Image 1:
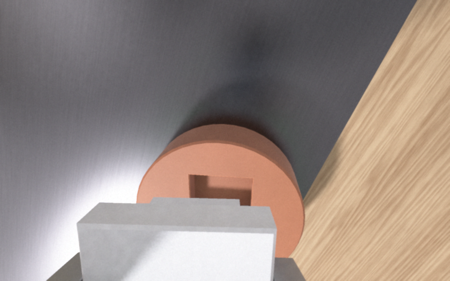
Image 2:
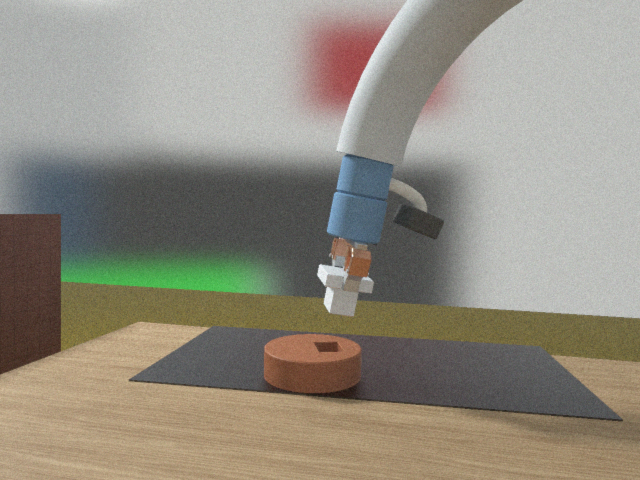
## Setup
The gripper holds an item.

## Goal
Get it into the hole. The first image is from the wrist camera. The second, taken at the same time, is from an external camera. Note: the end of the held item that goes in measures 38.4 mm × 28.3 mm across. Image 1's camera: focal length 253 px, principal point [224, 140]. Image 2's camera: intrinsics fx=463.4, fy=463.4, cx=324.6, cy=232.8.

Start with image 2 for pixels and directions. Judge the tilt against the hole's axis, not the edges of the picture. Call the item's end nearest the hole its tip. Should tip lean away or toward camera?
toward

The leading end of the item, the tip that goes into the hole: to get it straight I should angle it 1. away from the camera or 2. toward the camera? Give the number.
2

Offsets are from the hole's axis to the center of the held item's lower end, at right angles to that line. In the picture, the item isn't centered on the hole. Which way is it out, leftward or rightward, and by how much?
Rightward, 9.5 mm

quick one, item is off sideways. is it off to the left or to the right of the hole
to the right

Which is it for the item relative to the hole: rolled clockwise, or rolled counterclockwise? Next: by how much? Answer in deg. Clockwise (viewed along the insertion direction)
0 deg

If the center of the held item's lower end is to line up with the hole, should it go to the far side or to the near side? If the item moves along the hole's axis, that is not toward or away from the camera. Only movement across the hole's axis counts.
near side

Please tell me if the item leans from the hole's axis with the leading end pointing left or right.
left

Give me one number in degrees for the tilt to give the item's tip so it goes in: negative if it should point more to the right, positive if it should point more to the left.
-10°
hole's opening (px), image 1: [220, 196]
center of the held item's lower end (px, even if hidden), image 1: [196, 225]
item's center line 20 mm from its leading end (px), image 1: [190, 253]
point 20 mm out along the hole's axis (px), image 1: [216, 217]
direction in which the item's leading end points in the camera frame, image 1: [0.01, -0.22, 0.98]
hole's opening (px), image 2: [328, 346]
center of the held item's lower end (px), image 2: [338, 310]
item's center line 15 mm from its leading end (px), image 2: [340, 298]
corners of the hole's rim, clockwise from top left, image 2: [313, 342], [337, 341], [344, 351], [319, 352]
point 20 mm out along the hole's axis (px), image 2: [329, 329]
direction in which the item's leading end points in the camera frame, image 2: [-0.19, 0.98, 0.10]
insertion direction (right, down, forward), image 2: [-0.03, 1.00, 0.05]
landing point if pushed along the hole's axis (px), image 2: [337, 344]
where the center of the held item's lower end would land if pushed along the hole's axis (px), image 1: [210, 180]

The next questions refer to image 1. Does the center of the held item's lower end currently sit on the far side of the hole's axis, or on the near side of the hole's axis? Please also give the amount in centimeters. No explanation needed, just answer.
0.94 cm to the near side
